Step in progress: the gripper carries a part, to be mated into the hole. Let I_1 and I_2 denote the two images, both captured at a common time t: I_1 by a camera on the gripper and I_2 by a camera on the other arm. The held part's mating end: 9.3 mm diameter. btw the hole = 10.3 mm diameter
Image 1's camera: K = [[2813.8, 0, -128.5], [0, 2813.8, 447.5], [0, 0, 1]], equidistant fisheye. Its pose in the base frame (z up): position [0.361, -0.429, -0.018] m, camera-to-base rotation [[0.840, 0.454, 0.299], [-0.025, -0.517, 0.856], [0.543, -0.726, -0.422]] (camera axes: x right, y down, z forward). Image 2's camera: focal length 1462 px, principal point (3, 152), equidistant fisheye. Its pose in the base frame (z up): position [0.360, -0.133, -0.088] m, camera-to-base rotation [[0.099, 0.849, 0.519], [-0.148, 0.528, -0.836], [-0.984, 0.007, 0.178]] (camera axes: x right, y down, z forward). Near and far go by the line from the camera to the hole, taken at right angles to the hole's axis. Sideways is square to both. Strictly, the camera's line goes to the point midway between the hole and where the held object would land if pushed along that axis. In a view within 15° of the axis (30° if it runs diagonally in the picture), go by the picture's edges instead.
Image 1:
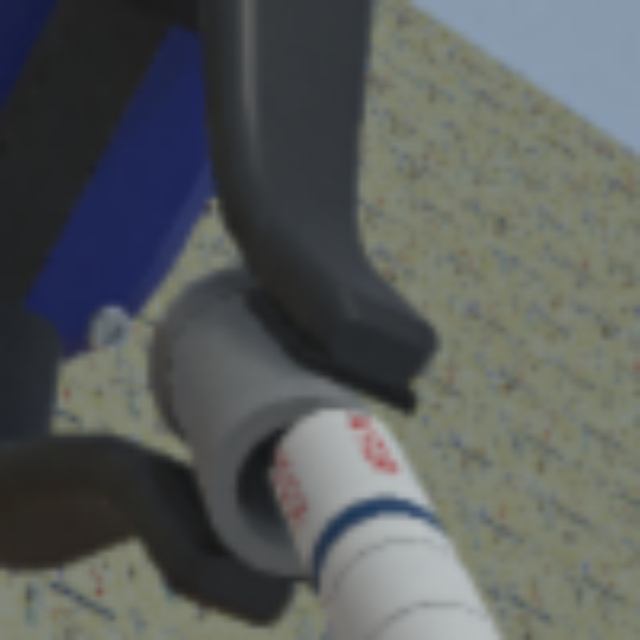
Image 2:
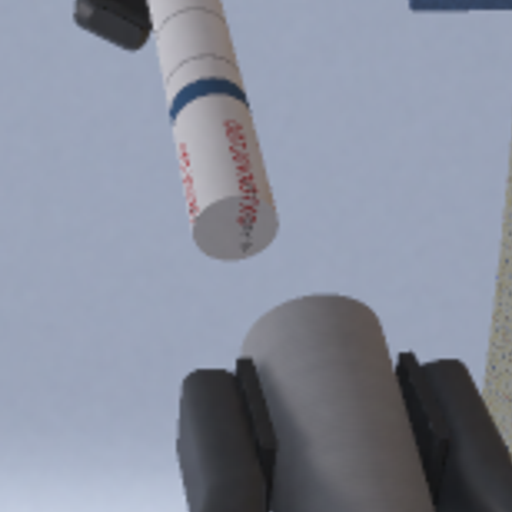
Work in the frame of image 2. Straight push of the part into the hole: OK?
Not yet. Move the part 5 mm right and 5 mm away from the camera. Then guide it straight in.
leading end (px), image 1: (337, 470)
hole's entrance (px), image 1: (300, 487)
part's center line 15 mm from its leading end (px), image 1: (373, 547)
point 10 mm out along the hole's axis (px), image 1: (321, 534)
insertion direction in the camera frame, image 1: [-0.01, -0.33, 0.94]
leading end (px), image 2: (235, 228)
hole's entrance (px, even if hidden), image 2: (312, 346)
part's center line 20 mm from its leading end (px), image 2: (210, 115)
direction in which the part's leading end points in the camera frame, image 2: [0.02, 0.62, -0.78]
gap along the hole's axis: 15 mm
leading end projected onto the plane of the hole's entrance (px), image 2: (256, 327)
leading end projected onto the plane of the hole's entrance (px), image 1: (305, 403)
